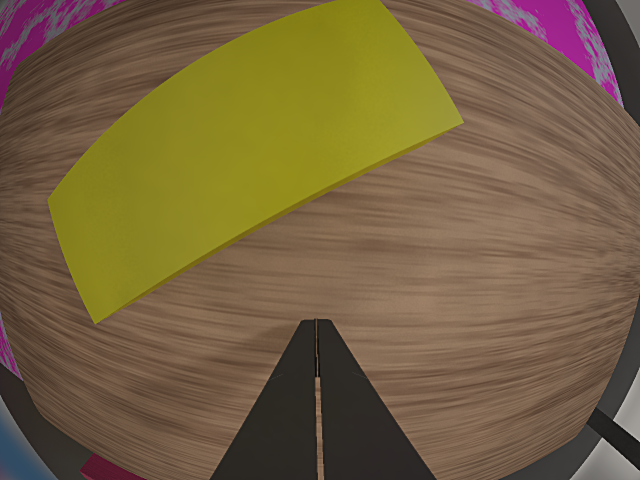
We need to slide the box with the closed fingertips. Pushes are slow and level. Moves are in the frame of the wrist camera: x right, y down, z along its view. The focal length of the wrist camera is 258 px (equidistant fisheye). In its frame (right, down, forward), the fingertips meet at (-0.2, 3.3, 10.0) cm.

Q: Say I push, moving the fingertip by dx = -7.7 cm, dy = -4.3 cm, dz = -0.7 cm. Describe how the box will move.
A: It slides, and turns clockwise by about 20° (seen from above).
